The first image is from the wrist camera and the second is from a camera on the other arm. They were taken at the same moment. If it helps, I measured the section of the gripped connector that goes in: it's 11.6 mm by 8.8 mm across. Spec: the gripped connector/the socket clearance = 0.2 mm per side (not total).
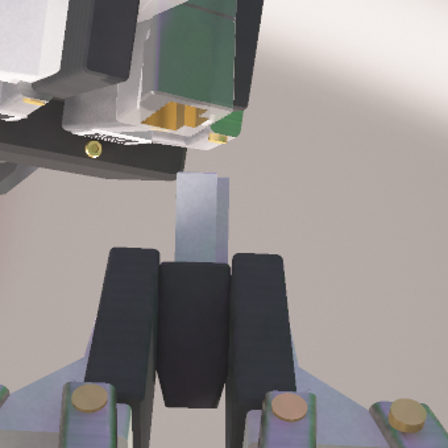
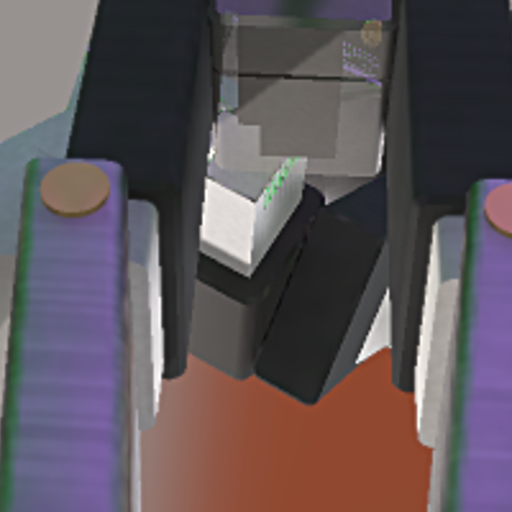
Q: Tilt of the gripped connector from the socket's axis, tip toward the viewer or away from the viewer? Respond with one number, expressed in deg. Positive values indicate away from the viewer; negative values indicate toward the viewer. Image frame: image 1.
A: -4

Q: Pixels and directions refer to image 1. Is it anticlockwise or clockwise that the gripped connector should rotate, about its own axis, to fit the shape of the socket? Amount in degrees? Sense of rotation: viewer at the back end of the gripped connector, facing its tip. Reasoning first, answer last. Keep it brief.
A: Across its tip, its midline runs from (170, 178) to (222, 179)
Matched to the socket, that would run from (173, 176) to (218, 182)
So it's rolled about 27° anticlockwise
Final answer: 27° clockwise

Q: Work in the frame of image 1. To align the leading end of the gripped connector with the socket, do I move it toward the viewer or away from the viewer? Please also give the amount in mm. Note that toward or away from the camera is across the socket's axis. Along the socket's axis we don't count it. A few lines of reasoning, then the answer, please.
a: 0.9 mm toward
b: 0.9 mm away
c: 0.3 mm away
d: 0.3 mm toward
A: Image 1: tip at (196, 179), socket at (173, 116)
Image 2: tip at (256, 146), socket at (300, 103)
Let g be the gap along the axis, d the offset away from image 1's camera, and s the offset to the right in image 1
s ≈ 4.4 mm
In image 1 it looks 10.2 mm out along the axis: 0.94 g + 0.35 d - 0.01 s = 10.2
In image 2 it looks 4.7 mm out along the axis: 0.54 g + 0.75 d - 0.38 s = 4.7
Solving: g = 10.6 mm, d = 0.9 mm
Final answer: a

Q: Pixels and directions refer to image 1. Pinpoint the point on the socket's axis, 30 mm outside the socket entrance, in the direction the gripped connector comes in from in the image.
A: (166, 289)

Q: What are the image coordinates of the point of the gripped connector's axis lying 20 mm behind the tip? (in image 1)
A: (193, 296)

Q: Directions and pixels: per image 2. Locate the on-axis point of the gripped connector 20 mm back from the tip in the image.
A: (247, 248)

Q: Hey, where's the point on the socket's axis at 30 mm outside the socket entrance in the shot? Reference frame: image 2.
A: (293, 249)

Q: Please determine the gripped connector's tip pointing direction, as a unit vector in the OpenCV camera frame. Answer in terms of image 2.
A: [0.04, -0.66, -0.75]

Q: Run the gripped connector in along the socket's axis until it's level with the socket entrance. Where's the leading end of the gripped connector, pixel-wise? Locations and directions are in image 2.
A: (256, 89)

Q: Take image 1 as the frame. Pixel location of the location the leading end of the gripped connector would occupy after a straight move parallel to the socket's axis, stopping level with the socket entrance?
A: (198, 119)
